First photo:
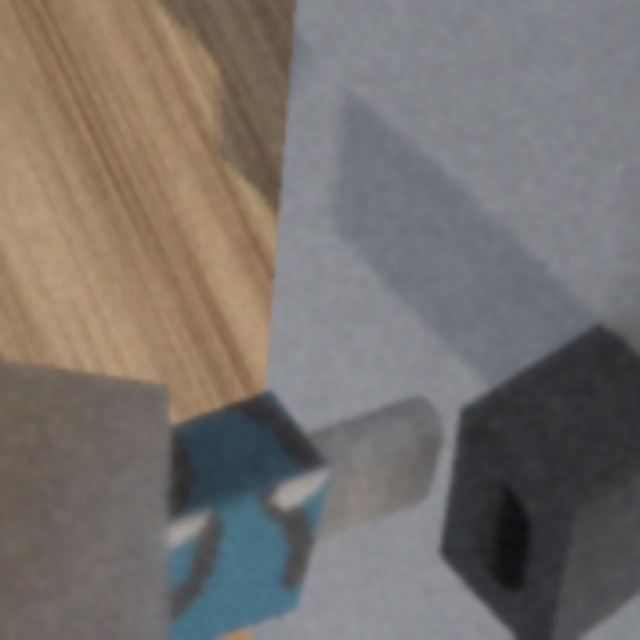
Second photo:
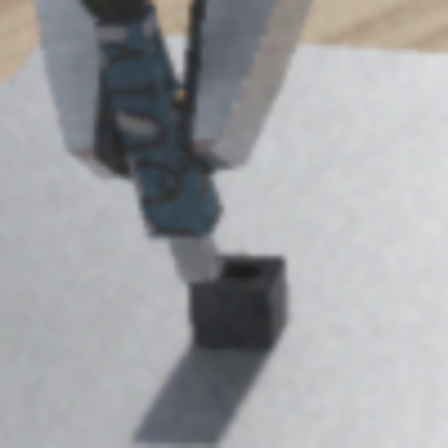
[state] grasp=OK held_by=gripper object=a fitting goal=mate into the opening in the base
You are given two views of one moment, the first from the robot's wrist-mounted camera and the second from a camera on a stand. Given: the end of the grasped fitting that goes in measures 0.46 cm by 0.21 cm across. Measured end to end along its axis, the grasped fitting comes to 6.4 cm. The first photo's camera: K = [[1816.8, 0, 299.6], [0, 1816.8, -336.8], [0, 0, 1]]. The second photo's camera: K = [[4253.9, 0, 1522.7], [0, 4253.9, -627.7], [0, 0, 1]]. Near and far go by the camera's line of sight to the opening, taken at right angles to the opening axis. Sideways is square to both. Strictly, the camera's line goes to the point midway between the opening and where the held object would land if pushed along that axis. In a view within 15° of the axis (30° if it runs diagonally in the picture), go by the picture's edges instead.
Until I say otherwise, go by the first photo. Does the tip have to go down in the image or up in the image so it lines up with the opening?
Down

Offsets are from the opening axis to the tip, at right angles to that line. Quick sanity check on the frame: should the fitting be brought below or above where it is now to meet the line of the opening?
Below

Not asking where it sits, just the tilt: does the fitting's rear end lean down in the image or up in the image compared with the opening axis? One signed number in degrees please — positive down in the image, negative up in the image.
-9.1

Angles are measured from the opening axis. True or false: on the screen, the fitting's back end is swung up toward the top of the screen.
True
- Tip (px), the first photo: (420, 449)
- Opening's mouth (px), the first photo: (503, 535)
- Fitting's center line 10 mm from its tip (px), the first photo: (198, 529)
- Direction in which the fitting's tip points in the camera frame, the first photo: [0.82, -0.04, 0.57]
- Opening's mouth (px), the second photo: (236, 271)
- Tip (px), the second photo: (201, 274)
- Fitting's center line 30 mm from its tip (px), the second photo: (128, 33)
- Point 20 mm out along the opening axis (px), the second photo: (227, 102)
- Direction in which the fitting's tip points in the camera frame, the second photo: [0.09, 0.88, 0.46]
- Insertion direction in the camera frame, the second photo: [-0.07, 0.92, 0.38]
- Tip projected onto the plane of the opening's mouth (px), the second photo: (201, 288)
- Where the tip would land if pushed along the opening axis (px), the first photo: (451, 429)

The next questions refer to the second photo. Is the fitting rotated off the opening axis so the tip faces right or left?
Right

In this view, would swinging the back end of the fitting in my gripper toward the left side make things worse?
Yes
